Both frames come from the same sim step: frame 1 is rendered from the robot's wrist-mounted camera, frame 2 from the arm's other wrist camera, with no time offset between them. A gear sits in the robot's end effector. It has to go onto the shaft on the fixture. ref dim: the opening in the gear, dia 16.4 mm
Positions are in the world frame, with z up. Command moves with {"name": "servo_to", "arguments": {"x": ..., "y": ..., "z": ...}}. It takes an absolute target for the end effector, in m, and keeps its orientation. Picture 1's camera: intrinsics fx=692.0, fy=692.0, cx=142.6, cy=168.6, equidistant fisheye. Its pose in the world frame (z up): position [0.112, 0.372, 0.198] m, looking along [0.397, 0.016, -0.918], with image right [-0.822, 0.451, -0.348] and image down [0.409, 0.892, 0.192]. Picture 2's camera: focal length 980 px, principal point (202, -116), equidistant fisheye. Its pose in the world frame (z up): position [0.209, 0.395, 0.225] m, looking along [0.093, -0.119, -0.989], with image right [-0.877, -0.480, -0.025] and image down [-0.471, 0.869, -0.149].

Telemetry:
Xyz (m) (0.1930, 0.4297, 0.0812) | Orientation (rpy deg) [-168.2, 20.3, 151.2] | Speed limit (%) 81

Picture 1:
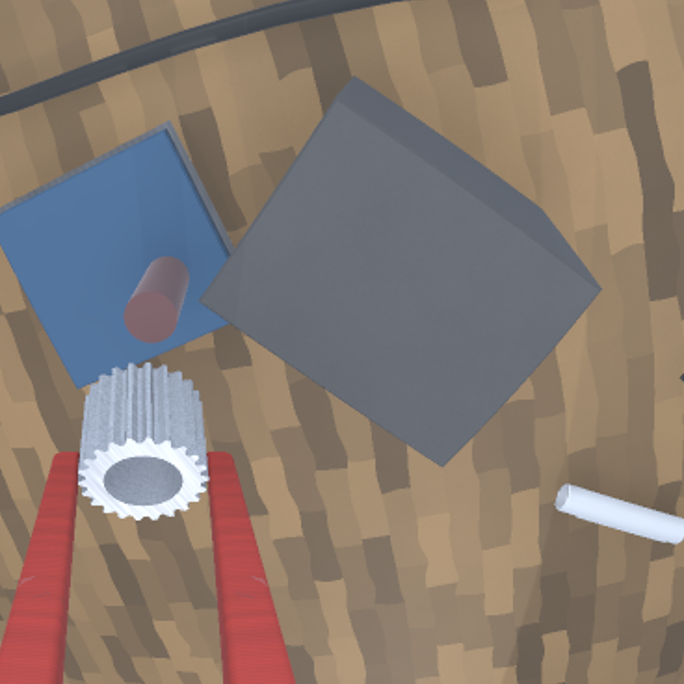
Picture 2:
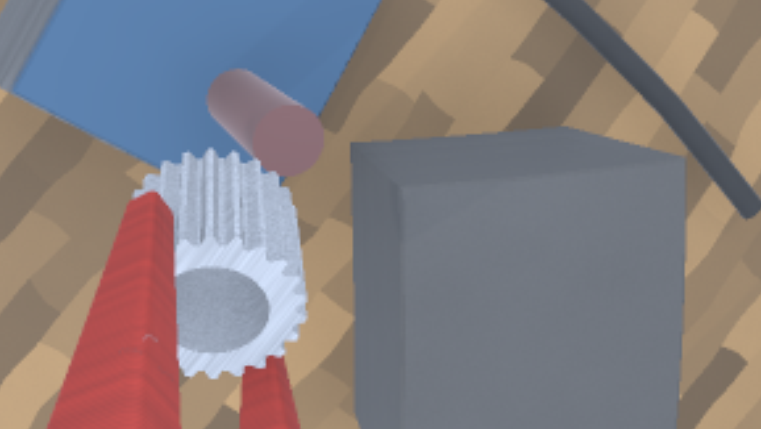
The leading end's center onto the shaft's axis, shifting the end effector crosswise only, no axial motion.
{"name": "servo_to", "arguments": {"x": 0.1844, "y": 0.4132, "z": 0.0790}}
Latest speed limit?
81%
